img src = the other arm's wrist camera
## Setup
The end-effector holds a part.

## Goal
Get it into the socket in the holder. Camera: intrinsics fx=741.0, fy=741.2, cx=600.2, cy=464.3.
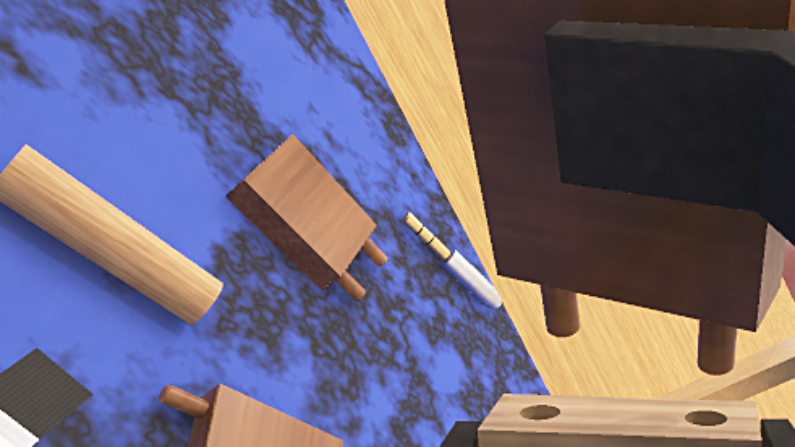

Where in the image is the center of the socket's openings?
(621, 415)

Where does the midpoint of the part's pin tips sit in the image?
(636, 346)

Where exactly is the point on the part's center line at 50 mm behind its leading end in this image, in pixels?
(625, 42)

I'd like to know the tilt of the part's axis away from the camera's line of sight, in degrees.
52.2°

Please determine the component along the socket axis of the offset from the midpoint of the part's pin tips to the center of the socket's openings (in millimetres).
10.8 mm

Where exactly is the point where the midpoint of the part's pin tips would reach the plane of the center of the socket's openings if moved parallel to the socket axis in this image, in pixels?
(636, 403)

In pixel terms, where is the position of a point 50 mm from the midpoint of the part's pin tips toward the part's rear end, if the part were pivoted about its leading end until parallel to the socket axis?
(639, 26)

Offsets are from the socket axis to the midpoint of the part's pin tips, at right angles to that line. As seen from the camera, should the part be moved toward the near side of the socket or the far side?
near

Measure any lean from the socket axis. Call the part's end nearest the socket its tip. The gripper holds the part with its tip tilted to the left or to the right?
The tip is tilted to the right.

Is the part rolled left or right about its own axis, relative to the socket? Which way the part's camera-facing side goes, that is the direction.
left

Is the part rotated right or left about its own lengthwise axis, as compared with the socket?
left

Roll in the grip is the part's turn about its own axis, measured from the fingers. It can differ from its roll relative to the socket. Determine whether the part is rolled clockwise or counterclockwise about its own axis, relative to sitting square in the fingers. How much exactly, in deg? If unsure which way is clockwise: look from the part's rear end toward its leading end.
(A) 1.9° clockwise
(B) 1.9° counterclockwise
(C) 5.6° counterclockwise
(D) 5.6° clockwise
D

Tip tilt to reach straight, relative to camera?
21.5° toward the camera.

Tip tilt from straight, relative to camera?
21.5° away from the camera.

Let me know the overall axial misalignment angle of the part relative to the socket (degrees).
21.6°

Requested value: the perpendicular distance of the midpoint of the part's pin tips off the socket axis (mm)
6.6 mm
